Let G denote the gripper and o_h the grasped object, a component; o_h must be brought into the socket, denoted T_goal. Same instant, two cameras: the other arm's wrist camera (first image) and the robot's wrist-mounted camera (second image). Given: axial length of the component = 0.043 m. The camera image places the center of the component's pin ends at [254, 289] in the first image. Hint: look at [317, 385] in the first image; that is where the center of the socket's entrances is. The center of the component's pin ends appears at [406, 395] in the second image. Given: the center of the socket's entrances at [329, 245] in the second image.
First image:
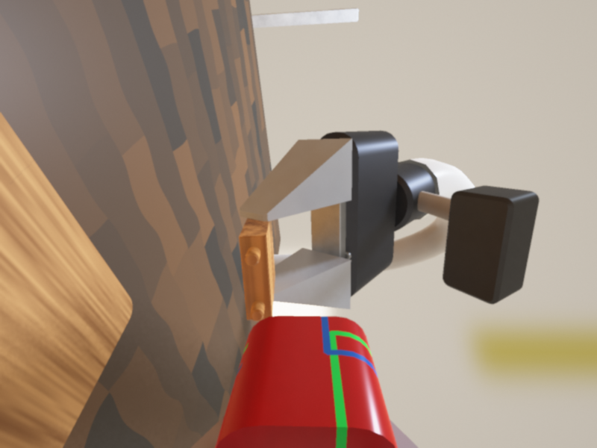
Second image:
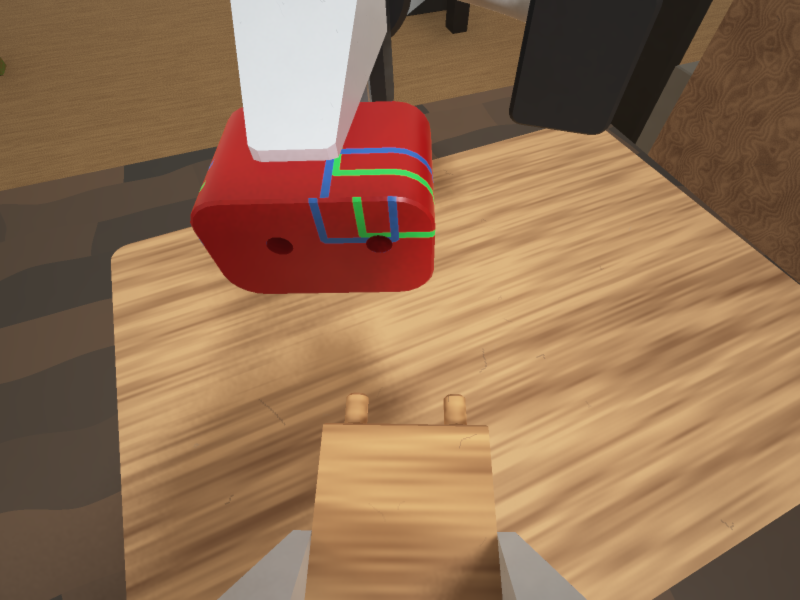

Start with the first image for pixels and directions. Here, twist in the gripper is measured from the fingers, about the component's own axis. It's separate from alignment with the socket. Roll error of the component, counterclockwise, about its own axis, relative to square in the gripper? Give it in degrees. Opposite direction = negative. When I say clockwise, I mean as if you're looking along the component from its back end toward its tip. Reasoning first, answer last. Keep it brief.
Across its tip, its midline runs from [247, 289] to [261, 288]
Square in the fingers, that would run from [247, 289] to [261, 288]
So it's rolled about 0°
Answer: 0
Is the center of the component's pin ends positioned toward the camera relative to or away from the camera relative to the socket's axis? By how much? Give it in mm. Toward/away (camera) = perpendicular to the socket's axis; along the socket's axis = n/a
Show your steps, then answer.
The first image: tip at [254, 289], socket at [317, 385]
The second image: tip at [406, 395], socket at [329, 245]
Let g be the gap along the axis, d the offset away from the first image's camera, and s the offset to the right in the first image
s ≈ -22.3 mm
In the first image it looks 28.6 mm out along the axis: 0.7 g - 0.71 d - 0.12 s = 28.6
In the second image it looks 28.9 mm out along the axis: 0.77 g + 0.25 d - 0.59 s = 28.9
Solving: g = 24.5 mm, d = -12.4 mm
Answer: Toward, 12.4 mm
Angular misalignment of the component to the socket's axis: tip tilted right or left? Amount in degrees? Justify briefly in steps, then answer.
Tip at [254, 289]
30 mm back along its center line: [261, 255]
If it were straight, that would be at [266, 254]
The difference has a component of 5.2 px left
At about 2.36 px/mm, that's 5.2 / 2.36 = 2.2 mm
Its back end leans asin(2.2 / 30) = 4° that way, so its tip points right
Answer: Right, 4 deg
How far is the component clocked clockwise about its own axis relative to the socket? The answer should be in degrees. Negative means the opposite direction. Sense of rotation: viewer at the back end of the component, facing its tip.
+2
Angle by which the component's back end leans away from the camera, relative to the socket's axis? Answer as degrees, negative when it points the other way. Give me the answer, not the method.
+1
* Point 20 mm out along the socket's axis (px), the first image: [315, 338]
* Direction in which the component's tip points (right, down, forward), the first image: [0.05, 0.28, -0.96]
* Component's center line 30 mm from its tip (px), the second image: [404, 561]
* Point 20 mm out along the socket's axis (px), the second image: [317, 330]
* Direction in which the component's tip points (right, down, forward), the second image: [0.01, -0.88, 0.48]
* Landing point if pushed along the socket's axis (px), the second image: [406, 299]
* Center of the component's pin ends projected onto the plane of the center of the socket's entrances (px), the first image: [238, 335]
